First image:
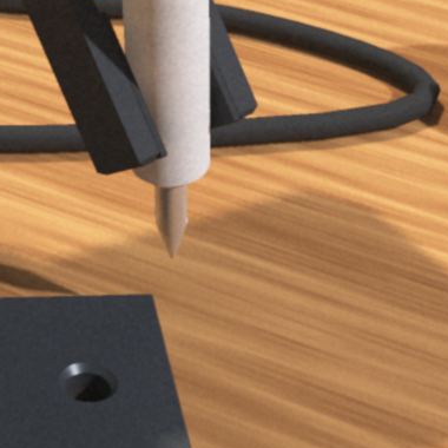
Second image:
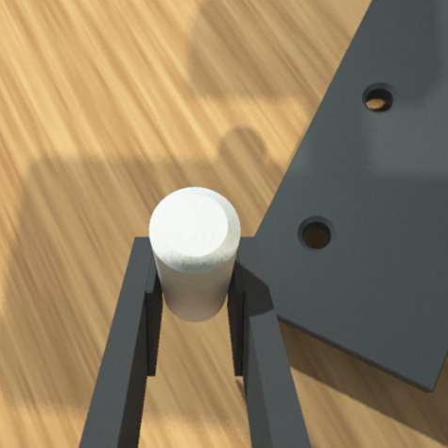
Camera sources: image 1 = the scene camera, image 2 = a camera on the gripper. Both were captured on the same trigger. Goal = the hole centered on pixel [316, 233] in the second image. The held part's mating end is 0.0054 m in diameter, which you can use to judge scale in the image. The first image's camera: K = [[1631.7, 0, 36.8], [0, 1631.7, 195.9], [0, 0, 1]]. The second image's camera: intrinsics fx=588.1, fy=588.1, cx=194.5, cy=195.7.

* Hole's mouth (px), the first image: [88, 382]
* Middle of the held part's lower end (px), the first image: [172, 257]
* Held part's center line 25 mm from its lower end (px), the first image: [169, 144]
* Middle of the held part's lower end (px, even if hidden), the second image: [194, 310]
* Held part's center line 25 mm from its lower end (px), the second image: [194, 286]
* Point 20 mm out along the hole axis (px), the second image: [320, 207]
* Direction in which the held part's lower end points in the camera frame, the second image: [0.00, 0.37, 0.93]
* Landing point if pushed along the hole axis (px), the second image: [196, 311]
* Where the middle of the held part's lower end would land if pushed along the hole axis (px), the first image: [171, 265]
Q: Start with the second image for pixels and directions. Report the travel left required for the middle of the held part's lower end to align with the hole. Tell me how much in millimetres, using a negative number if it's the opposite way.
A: -30.6
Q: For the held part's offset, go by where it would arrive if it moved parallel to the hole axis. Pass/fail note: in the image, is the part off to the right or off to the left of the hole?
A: Off to the left
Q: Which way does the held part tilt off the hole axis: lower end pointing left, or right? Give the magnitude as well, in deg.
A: 8.7° left
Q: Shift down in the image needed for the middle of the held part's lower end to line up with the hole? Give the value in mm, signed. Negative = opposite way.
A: -18.5
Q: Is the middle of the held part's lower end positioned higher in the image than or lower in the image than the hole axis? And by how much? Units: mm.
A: 18.5 mm lower
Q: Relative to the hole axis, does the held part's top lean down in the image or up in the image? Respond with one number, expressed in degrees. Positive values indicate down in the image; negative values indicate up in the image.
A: -0.9
